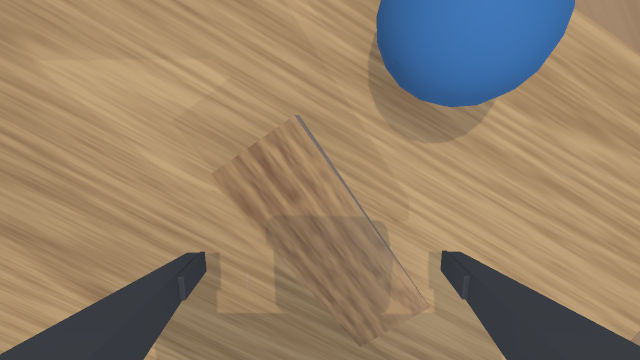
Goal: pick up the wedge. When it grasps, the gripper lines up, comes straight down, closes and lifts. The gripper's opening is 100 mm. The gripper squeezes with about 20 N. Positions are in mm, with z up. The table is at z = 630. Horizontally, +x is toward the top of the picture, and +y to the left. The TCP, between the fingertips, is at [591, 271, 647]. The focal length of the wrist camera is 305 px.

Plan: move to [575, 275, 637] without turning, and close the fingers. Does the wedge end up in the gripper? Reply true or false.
false

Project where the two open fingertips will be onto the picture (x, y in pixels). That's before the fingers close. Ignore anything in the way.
[208, 281] and [420, 280]

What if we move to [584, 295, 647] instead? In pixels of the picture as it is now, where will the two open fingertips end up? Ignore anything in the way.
[153, 275] and [384, 274]
